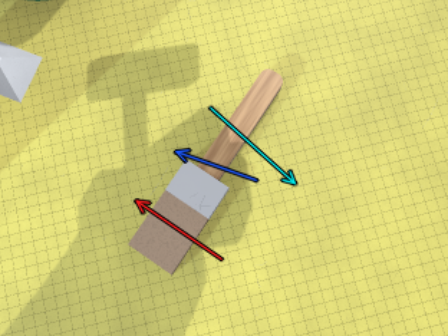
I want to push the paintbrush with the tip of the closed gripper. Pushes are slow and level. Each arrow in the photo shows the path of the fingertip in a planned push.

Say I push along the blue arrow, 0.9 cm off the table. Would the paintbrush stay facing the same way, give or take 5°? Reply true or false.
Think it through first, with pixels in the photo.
The push goes from [256, 180] to [176, 151].
In the photo, it goes mostly left.
The center of mass is at [206, 176].
The push's line passes above the center of mass.
Pushing left, above the center of mass, turns it counterclockwise.
Answer: false
